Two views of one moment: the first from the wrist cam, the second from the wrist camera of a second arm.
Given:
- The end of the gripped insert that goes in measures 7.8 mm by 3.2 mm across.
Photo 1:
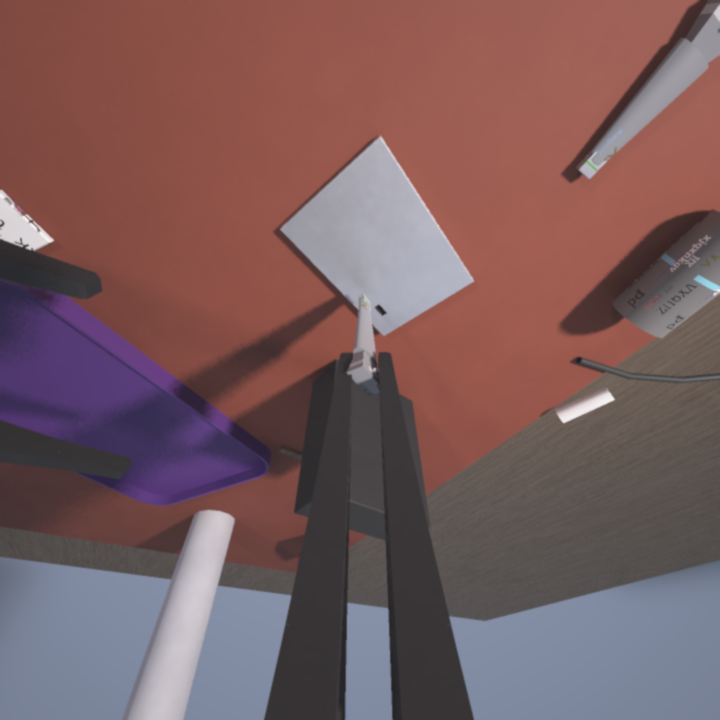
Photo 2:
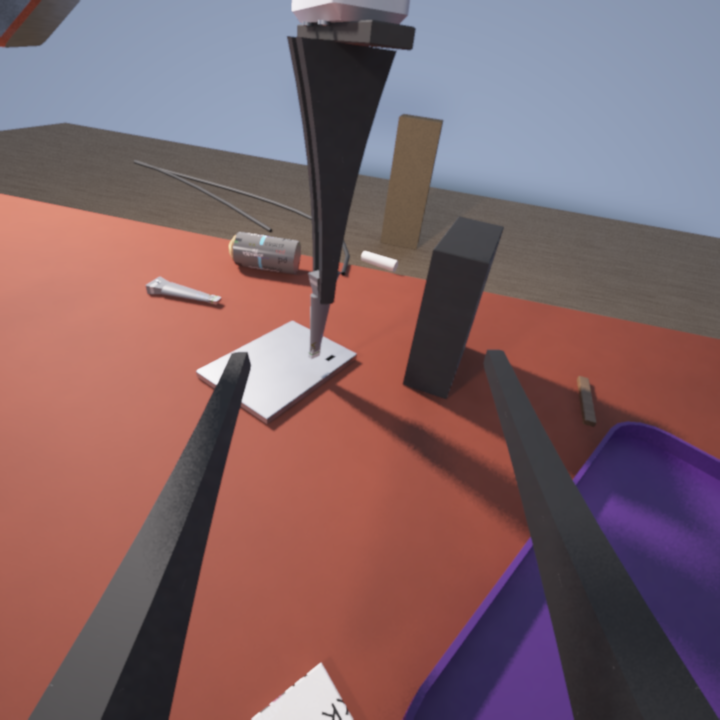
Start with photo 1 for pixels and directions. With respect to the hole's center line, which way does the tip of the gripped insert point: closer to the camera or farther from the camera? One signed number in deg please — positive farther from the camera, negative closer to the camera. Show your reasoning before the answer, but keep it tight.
If it were straight, the gripped insert would be seen about 32° from end-on
It's seen about 36° from end-on
Its tail end leans 36 - 32 = 4° farther from the camera, so its tip points closer to the camera
Final answer: -4
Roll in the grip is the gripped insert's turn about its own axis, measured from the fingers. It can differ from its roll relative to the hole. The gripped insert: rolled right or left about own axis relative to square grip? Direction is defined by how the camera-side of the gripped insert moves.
Left
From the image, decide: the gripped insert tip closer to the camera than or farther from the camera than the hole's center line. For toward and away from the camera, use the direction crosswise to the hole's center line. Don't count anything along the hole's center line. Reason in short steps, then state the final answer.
Photo 1: tip at x=364, y=299, hole at x=380, y=310
Photo 2: tip at x=314, y=356, hole at x=330, y=357
Let g be the gap along the axis, d the offset away from photo 1's camera, and s the offset to the right in photo 1
s ≈ -9.0 mm
In photo 1 it looks -7.0 mm out along the axis: 0.57 g + 0.82 d + 0.03 s = -7.0
In photo 2 it looks -0.1 mm out along the axis: 0.81 g + 0.19 d + 0.56 s = -0.1
Solving: g = 9.6 mm, d = -14.9 mm
Final answer: Closer
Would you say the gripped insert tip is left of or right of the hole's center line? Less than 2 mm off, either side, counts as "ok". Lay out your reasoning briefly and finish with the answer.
Tip at x=364, y=299, hole at x=380, y=310
Gap along the axis ≈ 9.6 mm
Pushed straight in, it lands at x=364, y=290
Its miss has a component of 15.0 px left
Scale that way ≈ 1.67 px/mm
Offset = 15.0 / 1.67 = 9.0 mm
Final answer: Left
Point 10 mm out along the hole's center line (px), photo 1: x=381, y=319
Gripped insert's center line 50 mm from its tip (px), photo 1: x=365, y=363
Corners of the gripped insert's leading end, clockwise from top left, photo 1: x=358, y=295, x=363, y=292, x=370, y=302, x=365, y=305
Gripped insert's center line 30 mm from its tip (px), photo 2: x=318, y=318
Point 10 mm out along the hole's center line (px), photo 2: x=331, y=346
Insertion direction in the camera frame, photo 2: [-0.11, 0.80, 0.59]
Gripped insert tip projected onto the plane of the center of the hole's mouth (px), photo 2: x=313, y=367
